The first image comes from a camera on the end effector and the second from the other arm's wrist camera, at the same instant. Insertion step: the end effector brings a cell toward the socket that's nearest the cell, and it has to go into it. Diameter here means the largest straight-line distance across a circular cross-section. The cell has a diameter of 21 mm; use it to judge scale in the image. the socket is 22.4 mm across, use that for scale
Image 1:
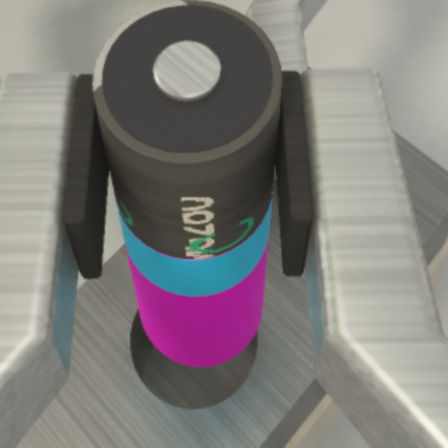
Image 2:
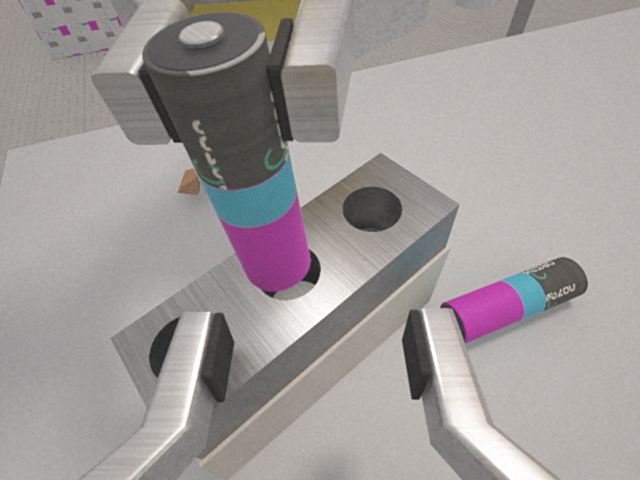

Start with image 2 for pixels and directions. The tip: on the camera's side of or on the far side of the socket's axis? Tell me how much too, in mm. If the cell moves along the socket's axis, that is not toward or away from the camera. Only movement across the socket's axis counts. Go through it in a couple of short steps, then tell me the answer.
Image 2: tip at (277, 262), socket at (288, 270)
Image 1: tip at (201, 300), socket at (193, 337)
Let g be the gap along the axis, d the offset away from image 2's camera, and s the offset to the right in image 2
s ≈ -2.6 mm
In image 2 it looks 3.4 mm out along the axis: 0.54 g + 0.84 d + 0.02 s = 3.4
In image 1 it looks 5.5 mm out along the axis: 0.3 g - 0.92 d - 0.26 s = 5.5
Solving: g = 9.7 mm, d = -2.1 mm
=> Camera's side, 2.1 mm
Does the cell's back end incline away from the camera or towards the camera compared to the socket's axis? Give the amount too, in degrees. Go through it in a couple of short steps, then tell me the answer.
If it were straight, the cell would be seen about 34° from end-on
It's seen about 35° from end-on
Its back end leans 35 - 34 = 1° away from the camera, so its tip points towards the camera
=> Away, 1°
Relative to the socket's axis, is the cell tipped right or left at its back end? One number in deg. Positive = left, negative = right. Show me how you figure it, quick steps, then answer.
Tip at (277, 262)
50 mm back along its center line: (235, 135)
If it were straight, that would be at (236, 135)
The difference has a component of 1.3 px left
At about 4.79 px/mm, that's 1.3 / 4.79 = 0.3 mm
Its back end leans asin(0.3 / 50) = 0° that way
=> 0
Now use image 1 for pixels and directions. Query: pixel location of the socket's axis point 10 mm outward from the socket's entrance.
(191, 317)
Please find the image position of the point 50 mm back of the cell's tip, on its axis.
(192, 159)
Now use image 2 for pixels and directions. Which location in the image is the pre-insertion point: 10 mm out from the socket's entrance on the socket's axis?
(283, 254)
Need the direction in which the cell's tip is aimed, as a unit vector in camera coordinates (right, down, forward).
[0.09, 0.59, 0.81]
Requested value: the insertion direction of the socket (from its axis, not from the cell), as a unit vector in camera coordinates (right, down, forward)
[0.08, 0.59, 0.81]
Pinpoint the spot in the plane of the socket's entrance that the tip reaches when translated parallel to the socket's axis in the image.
(282, 278)
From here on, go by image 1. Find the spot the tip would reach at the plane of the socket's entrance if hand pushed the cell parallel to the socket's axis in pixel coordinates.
(202, 319)
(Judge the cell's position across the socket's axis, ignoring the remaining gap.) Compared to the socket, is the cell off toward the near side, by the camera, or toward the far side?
Toward the far side, 2.8 mm.
